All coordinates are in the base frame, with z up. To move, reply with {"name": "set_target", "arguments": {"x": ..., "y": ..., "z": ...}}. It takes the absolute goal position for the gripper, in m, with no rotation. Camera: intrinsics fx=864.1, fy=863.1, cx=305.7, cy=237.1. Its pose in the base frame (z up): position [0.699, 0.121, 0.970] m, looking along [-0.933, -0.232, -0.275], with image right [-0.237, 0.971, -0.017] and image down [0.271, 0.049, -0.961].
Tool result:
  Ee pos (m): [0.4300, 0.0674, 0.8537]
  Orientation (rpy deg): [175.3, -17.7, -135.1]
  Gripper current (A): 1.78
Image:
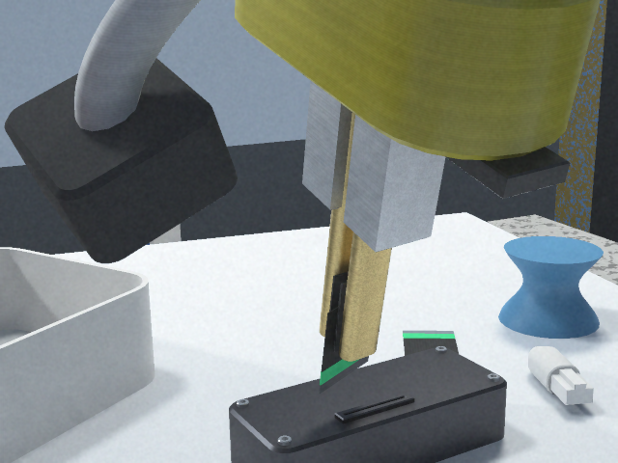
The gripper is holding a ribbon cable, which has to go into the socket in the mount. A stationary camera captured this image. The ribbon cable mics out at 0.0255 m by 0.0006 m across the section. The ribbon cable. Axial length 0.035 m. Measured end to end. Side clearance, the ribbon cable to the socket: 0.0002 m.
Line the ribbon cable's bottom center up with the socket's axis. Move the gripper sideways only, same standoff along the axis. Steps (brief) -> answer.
Now at [0.4300, 0.0674, 0.8537]
Move by [-0.0006, 0.0111, 0.0000]
x: 0.4300 - 0.0006 = 0.4294
y: 0.0674 + 0.0111 = 0.0785
z: 0.8537 + 0.0000 = 0.8537
So: {"name": "set_target", "arguments": {"x": 0.4294, "y": 0.0785, "z": 0.8537}}

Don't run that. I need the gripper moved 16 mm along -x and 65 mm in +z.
{"name": "set_target", "arguments": {"x": 0.4140, "y": 0.0674, "z": 0.9187}}
